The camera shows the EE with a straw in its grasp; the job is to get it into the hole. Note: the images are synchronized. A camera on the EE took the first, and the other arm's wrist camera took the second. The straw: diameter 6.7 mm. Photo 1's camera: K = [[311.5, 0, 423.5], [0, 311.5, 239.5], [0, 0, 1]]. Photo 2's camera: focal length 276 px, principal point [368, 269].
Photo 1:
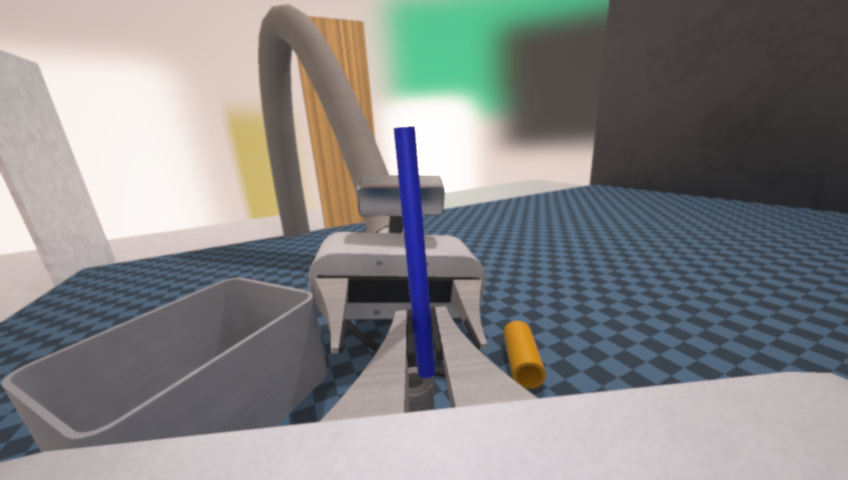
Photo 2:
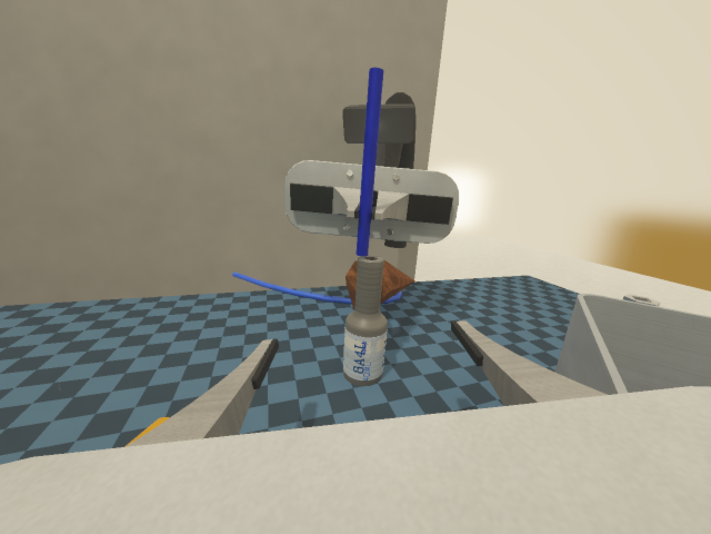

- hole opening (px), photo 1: [413, 380]
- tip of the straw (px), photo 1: [426, 372]
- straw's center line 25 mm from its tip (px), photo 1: [421, 312]
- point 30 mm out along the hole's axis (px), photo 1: [407, 309]
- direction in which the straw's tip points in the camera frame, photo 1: [0.08, 0.96, 0.28]
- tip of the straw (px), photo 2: [362, 254]
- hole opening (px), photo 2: [370, 258]
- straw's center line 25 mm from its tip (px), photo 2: [365, 208]
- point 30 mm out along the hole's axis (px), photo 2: [374, 203]
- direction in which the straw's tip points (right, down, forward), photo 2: [-0.08, 0.95, 0.31]
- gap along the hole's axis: 2.0 mm
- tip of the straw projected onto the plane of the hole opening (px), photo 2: [361, 258]
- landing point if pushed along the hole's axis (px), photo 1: [426, 376]

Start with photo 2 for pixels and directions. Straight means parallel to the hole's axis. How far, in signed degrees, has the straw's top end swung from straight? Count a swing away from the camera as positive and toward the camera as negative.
-2°

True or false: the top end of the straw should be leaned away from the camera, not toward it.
True

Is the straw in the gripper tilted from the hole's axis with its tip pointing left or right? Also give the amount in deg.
1 degree left

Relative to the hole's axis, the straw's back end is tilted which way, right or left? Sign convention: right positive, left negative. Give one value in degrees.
+1
